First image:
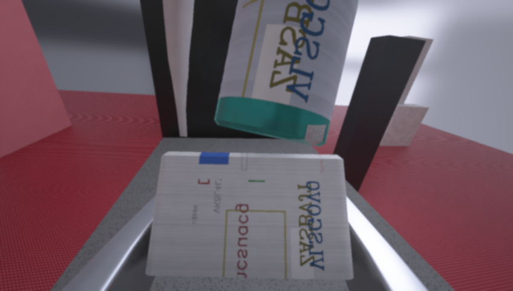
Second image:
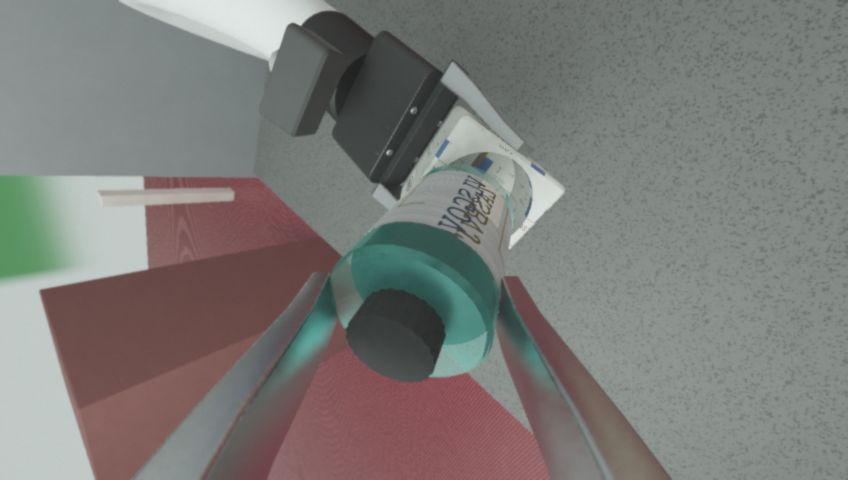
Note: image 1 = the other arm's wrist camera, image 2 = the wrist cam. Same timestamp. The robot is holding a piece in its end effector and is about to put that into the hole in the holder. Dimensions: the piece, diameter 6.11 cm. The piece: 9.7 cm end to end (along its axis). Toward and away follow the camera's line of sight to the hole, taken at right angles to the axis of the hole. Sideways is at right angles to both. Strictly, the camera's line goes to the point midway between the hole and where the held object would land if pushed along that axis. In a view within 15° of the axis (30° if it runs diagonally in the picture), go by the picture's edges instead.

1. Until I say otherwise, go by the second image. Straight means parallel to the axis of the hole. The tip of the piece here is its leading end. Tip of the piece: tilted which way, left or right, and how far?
18° to the right
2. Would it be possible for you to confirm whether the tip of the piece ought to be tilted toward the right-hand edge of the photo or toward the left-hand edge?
It ought to be tilted toward the left-hand edge.
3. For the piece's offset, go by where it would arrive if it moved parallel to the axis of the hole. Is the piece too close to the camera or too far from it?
Too close
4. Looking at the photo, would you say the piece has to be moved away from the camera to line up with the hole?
Yes
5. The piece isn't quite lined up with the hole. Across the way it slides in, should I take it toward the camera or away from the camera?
away
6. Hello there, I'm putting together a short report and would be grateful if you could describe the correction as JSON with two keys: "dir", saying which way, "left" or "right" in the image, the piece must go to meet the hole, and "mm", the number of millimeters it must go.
{"dir": "right", "mm": 13.4}
